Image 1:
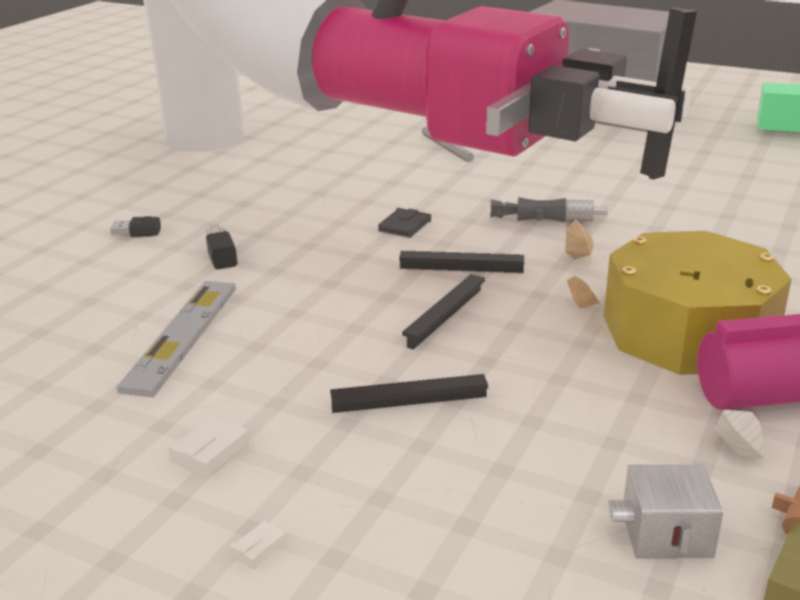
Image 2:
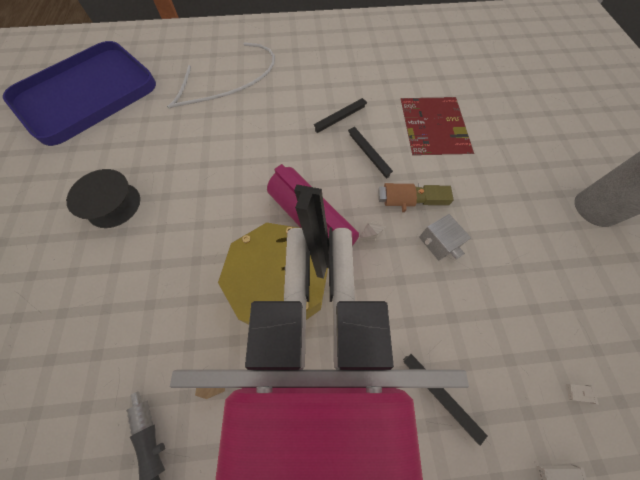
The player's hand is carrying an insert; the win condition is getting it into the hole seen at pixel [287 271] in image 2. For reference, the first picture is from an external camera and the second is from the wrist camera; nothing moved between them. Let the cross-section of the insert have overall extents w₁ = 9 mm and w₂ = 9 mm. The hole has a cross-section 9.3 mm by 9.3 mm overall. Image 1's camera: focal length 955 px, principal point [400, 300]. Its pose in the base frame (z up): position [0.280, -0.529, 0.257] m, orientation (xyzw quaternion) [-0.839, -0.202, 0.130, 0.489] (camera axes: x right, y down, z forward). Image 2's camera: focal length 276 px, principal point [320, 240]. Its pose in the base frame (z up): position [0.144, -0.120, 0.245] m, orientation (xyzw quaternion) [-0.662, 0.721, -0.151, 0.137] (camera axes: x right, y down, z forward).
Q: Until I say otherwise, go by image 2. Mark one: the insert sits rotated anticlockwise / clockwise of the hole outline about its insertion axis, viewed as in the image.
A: clockwise
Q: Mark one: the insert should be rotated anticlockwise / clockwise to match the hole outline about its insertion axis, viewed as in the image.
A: anticlockwise
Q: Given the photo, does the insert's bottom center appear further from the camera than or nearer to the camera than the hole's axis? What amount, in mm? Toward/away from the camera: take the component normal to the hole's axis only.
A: nearer, 21.7 mm
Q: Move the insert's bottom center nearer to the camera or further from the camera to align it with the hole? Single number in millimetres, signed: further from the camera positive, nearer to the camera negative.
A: 21.7
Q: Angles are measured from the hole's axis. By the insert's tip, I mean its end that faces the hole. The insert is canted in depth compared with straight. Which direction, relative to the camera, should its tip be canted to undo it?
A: Away from the camera
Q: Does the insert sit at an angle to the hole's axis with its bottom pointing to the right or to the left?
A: right
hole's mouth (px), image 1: [689, 274]
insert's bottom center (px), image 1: [650, 175]
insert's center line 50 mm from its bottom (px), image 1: [671, 62]
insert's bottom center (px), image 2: [322, 270]
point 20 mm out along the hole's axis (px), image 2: [285, 263]
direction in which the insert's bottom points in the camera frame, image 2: [0.09, 0.44, 0.90]
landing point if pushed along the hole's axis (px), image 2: [321, 293]
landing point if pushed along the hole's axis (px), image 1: [637, 288]
